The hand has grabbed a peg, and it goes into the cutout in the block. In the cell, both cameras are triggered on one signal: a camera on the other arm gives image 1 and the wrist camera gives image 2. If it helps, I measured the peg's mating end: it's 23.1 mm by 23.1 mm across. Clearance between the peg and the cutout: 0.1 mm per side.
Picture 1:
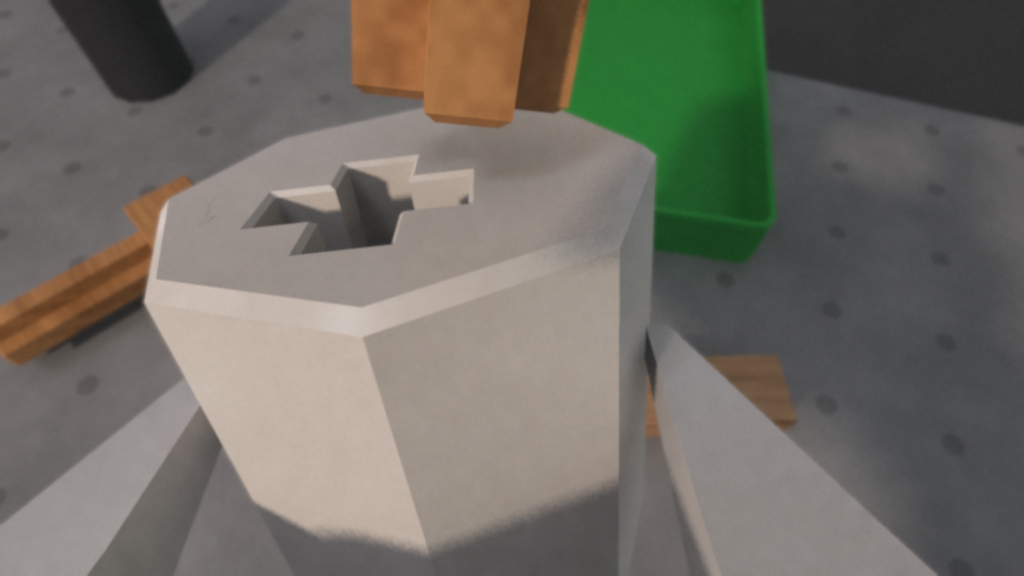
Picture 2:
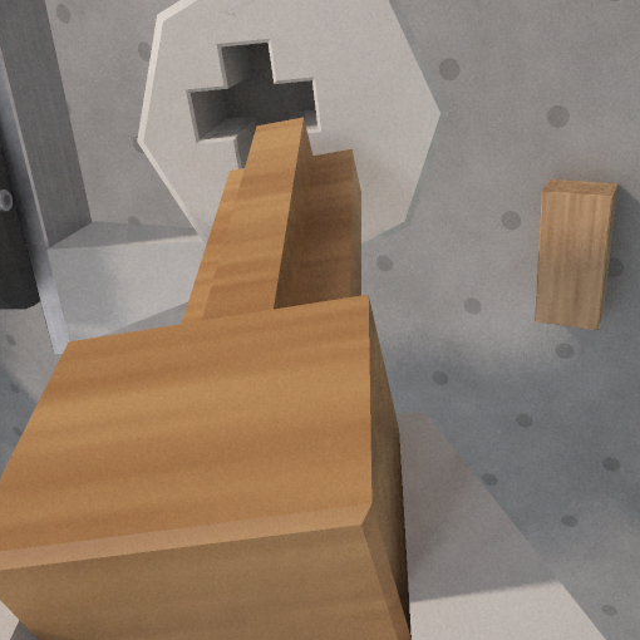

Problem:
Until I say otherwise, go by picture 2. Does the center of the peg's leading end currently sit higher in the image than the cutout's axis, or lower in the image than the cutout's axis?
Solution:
Lower
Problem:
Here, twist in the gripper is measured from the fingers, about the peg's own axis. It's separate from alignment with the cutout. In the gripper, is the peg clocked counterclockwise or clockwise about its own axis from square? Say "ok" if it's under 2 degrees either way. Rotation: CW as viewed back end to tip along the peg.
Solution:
Counterclockwise
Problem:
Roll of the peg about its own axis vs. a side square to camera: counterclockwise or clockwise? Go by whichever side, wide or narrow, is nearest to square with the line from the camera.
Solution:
Counterclockwise
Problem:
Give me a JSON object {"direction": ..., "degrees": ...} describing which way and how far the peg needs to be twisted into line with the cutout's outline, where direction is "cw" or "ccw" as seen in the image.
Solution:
{"direction": "cw", "degrees": 5}
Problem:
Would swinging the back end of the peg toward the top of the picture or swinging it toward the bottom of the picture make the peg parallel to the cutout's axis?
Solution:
Up
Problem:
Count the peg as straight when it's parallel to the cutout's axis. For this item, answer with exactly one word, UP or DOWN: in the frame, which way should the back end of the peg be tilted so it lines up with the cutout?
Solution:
UP
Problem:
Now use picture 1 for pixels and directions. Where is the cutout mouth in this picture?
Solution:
(364, 197)
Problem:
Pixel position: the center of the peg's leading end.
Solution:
(460, 95)
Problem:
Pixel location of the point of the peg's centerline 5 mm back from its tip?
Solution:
(464, 49)
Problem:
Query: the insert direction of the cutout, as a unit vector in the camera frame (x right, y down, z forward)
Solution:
[0.10, 0.84, 0.54]
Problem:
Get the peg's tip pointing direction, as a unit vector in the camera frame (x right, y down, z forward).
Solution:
[-0.14, 0.83, 0.54]
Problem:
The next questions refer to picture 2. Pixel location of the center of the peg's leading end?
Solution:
(296, 178)
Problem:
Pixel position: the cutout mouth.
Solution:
(254, 111)
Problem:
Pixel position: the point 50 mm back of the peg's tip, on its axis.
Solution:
(271, 344)
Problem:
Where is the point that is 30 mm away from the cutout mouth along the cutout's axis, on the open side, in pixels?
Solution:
(227, 135)
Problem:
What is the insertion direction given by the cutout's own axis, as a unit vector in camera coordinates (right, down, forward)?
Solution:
[-0.02, -0.44, 0.90]
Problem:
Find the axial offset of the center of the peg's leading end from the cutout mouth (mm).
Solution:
8.0 mm
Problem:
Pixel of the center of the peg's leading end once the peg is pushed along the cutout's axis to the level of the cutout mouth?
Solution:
(300, 169)
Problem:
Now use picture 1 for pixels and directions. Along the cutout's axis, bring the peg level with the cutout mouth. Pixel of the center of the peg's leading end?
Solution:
(470, 162)
